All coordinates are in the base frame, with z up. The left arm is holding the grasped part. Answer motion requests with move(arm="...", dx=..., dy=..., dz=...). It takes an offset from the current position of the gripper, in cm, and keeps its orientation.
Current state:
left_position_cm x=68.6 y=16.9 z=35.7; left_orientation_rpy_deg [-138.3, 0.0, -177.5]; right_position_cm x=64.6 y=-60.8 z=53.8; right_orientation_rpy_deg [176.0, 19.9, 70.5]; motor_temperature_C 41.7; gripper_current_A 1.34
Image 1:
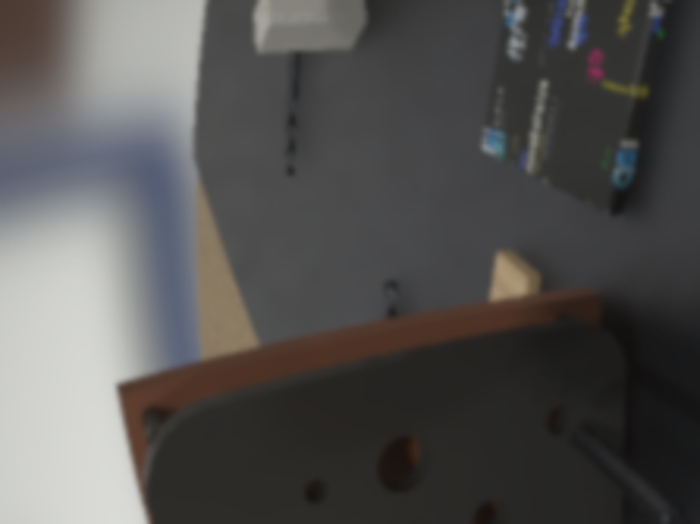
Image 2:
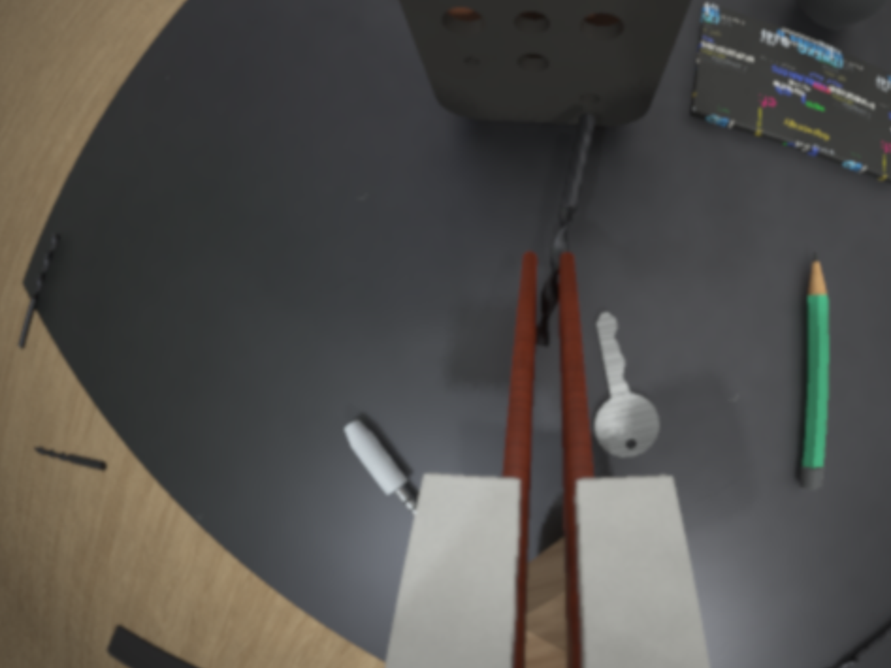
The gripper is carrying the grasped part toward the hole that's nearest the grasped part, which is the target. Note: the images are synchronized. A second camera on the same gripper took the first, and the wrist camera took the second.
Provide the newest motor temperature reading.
41.7 C
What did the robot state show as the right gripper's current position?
x=64.6 y=-60.8 z=53.8
